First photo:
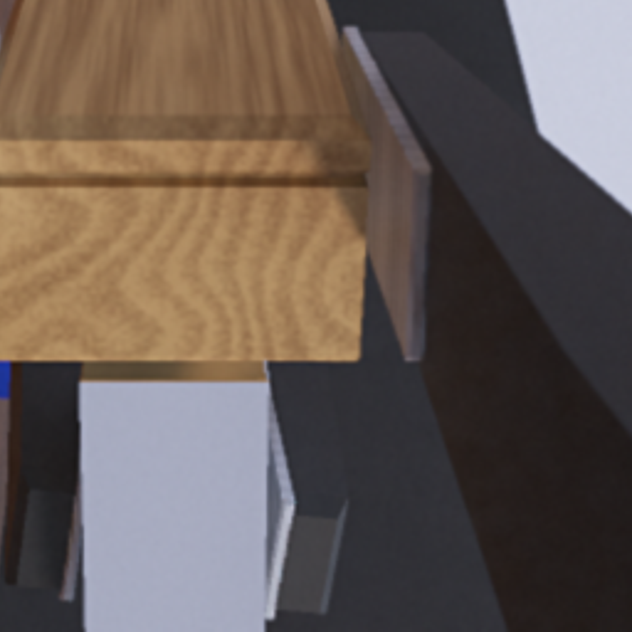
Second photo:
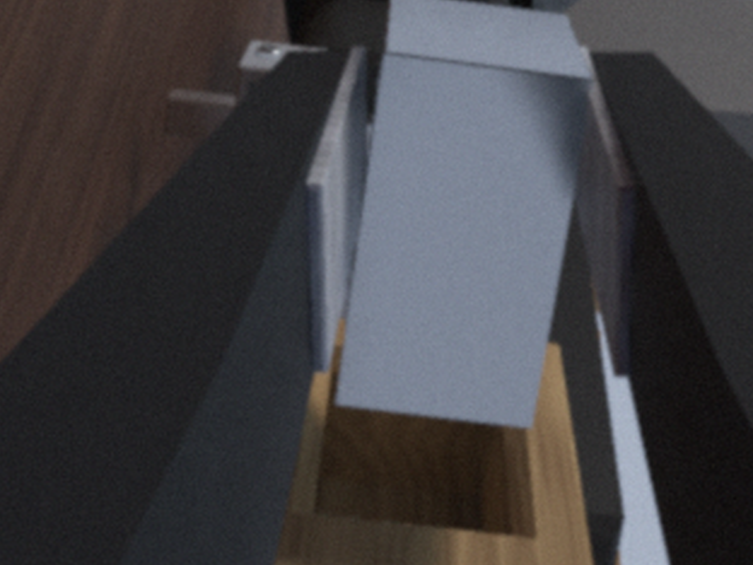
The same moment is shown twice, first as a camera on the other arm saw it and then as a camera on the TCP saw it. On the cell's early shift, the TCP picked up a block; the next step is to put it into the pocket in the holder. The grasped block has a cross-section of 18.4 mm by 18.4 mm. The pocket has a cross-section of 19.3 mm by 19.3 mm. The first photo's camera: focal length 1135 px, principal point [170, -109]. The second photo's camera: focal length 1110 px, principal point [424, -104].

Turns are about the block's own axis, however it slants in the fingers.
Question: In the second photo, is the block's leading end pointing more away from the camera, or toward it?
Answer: Away
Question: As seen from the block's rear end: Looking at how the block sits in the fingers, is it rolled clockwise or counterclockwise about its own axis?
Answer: Counterclockwise
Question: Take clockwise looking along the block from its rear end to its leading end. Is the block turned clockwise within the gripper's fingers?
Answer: No
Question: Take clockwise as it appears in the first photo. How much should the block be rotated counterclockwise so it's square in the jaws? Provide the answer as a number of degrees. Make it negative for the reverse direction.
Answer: 2
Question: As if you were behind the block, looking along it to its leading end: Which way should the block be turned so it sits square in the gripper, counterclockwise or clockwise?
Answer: Clockwise
